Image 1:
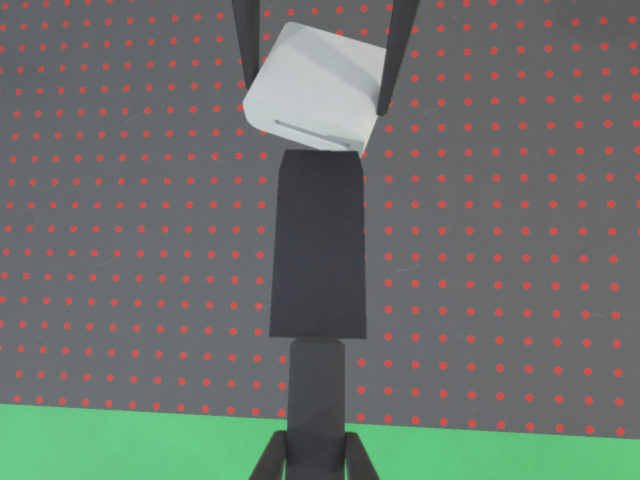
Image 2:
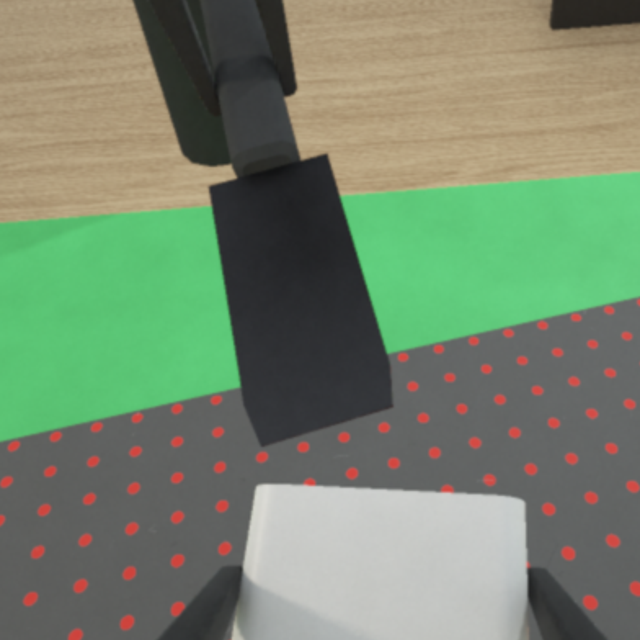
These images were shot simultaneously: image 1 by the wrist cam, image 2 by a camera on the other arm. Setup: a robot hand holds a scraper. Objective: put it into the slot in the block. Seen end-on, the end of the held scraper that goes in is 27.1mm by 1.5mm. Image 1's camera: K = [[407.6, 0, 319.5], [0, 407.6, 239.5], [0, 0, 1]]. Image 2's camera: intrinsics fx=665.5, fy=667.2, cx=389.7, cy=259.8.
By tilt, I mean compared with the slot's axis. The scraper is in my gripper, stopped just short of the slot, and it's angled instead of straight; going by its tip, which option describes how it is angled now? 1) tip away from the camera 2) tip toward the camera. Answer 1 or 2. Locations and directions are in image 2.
2

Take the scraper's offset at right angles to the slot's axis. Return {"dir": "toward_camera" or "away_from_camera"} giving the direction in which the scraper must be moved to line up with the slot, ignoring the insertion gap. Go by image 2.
{"dir": "away_from_camera"}

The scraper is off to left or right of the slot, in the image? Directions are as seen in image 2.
Left

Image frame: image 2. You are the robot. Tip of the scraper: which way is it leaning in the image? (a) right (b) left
a

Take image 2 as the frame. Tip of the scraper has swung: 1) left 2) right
2

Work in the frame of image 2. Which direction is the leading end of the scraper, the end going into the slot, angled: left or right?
right
